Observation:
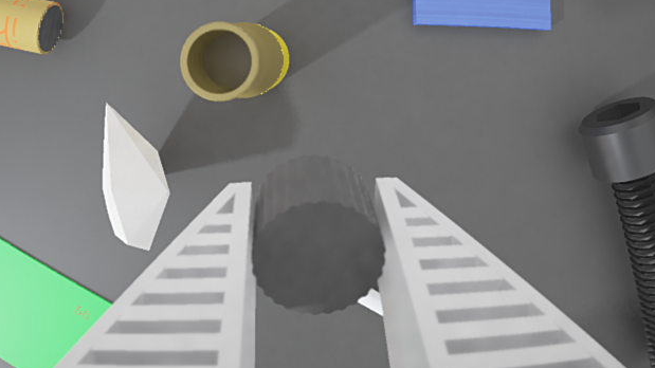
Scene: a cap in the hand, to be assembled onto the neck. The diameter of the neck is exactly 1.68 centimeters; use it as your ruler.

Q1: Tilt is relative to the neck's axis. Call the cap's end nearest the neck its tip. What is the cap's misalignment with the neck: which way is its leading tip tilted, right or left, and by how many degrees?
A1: Left, 5 degrees
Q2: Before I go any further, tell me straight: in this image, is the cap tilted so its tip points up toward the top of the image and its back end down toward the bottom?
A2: Yes
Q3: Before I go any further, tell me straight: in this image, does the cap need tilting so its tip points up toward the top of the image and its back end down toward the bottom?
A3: No
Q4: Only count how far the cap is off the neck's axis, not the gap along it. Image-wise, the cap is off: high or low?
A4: Low
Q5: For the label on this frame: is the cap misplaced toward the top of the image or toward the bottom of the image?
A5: Bottom
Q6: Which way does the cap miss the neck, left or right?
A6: right
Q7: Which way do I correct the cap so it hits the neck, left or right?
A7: left
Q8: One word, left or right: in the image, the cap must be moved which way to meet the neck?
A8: left
